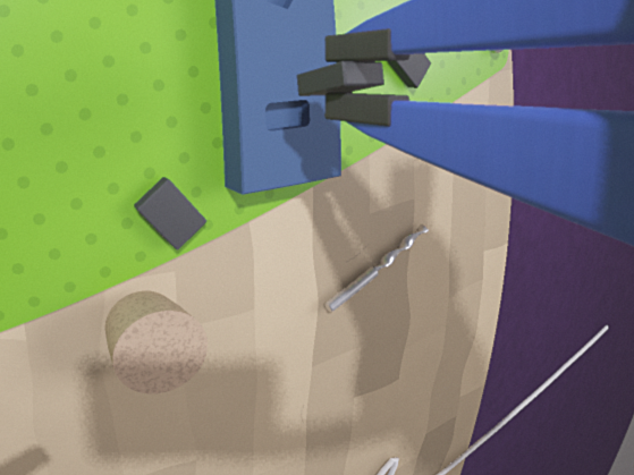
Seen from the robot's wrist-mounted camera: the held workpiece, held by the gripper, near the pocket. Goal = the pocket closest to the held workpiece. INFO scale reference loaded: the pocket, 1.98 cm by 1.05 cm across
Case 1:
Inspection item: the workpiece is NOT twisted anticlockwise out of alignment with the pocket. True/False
True

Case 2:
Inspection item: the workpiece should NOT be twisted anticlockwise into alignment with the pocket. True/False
False

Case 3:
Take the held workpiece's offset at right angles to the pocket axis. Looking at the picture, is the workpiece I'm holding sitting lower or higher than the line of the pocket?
higher

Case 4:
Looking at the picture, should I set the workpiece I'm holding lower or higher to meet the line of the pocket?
lower

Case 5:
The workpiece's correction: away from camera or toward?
Away from the camera.

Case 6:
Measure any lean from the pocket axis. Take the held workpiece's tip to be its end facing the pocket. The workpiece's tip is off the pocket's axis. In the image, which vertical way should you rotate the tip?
Up

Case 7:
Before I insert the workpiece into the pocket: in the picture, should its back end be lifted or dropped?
Dropped

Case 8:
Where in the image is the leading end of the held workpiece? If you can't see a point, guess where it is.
(316,85)

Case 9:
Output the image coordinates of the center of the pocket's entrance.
(288,115)

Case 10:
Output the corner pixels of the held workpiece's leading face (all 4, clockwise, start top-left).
(297,76), (333,76), (334,93), (298,94)

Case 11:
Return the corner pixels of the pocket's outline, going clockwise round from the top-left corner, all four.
(265,103), (309,99), (310,126), (266,131)

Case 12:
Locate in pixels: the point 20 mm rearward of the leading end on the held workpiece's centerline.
(357,75)

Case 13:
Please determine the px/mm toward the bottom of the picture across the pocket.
2.7

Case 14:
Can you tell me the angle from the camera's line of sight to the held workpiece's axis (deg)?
38 degrees
